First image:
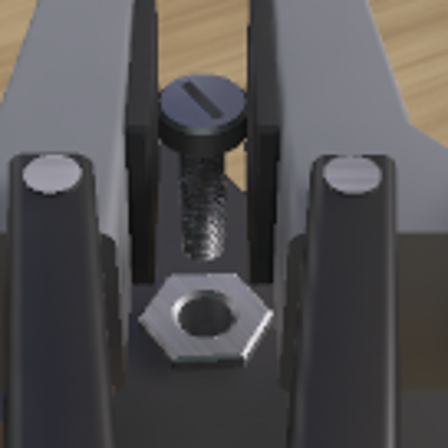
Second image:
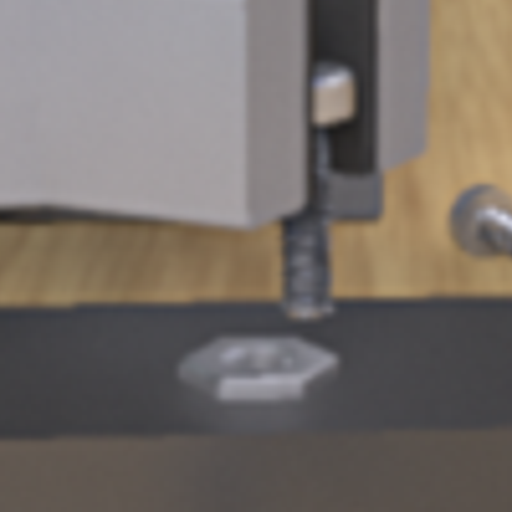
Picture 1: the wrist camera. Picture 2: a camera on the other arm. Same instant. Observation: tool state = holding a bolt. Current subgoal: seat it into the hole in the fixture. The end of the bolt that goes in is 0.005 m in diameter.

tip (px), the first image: [202, 246]
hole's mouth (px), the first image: [205, 313]
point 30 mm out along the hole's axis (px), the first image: [206, 100]
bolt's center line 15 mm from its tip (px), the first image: [202, 147]
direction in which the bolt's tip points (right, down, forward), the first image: [0.00, 0.76, 0.65]
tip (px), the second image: [307, 309]
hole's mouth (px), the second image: [258, 357]
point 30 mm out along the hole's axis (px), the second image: [255, 31]
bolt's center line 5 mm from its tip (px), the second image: [305, 256]
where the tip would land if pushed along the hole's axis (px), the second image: [308, 365]
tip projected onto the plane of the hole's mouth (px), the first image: [202, 279]
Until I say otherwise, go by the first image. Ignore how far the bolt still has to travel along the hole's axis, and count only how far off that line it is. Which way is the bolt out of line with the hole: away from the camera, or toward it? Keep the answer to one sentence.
It is out of line away from the camera.
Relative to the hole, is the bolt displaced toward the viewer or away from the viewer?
Away from the viewer
